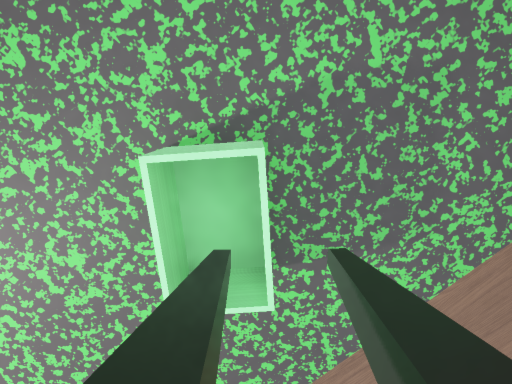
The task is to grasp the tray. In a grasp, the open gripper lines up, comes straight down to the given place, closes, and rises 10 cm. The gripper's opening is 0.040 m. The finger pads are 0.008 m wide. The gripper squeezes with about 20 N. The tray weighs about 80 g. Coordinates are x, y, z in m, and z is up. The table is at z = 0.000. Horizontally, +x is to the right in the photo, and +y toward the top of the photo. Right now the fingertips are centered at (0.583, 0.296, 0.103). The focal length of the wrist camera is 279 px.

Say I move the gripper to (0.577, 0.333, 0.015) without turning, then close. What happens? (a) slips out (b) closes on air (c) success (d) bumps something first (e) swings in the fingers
d
